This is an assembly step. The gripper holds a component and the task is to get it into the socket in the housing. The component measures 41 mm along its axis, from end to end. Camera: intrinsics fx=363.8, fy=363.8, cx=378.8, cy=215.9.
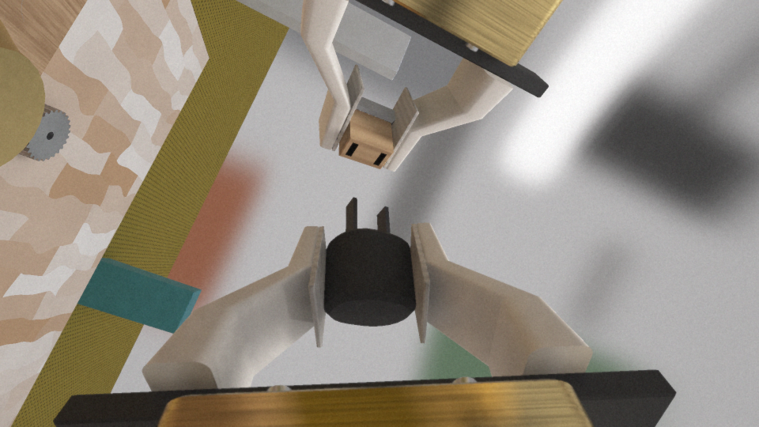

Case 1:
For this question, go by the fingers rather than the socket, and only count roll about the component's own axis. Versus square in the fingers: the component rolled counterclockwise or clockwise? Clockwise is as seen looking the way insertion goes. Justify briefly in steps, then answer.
Across its leading end, its midline runs from (349, 201) to (384, 210)
Square in the fingers, that would run from (347, 206) to (386, 205)
So it's rolled about 28° clockwise
Answer: Clockwise
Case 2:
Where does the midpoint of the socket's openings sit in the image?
(366, 154)
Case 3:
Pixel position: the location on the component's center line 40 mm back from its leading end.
(370, 312)
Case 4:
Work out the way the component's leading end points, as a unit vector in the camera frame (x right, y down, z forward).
[-0.04, -0.82, 0.57]
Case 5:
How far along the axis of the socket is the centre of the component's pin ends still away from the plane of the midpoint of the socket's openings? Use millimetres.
25.8 mm
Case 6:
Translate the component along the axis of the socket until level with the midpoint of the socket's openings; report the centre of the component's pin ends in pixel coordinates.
(365, 155)
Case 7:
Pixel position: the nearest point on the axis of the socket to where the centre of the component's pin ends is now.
(367, 205)
